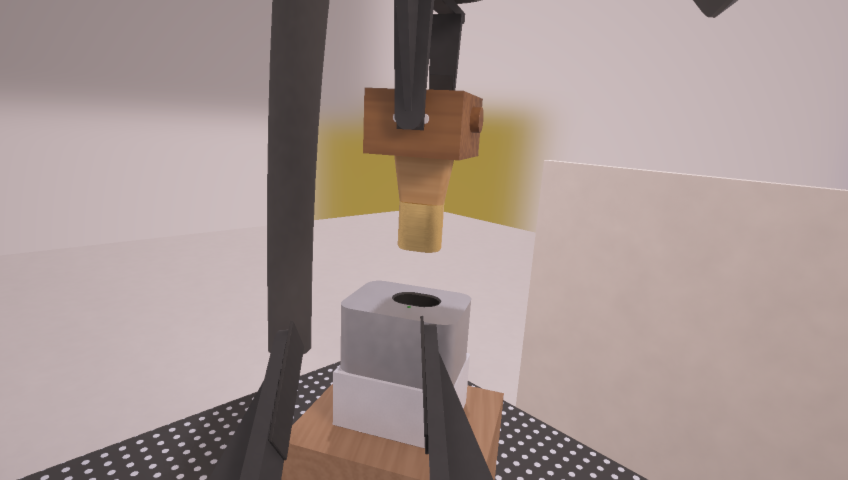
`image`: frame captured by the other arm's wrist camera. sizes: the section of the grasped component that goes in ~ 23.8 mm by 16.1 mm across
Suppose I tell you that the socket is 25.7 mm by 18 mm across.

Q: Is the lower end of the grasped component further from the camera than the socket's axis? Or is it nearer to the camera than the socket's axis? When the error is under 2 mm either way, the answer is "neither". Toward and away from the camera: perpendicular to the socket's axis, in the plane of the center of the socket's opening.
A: neither
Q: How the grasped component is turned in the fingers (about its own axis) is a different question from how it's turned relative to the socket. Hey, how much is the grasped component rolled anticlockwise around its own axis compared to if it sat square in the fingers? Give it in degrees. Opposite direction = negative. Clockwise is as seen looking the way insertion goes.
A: 0
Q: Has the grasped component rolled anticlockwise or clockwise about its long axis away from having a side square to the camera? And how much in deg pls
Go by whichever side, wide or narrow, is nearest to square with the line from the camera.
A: 17° clockwise
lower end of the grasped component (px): x=419, y=248
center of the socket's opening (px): x=416, y=299
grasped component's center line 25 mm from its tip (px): x=421, y=202
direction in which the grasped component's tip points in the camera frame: [-0.05, 0.97, 0.24]
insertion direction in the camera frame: [-0.05, 0.97, 0.24]
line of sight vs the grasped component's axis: 75°
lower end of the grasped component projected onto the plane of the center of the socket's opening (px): x=416, y=299
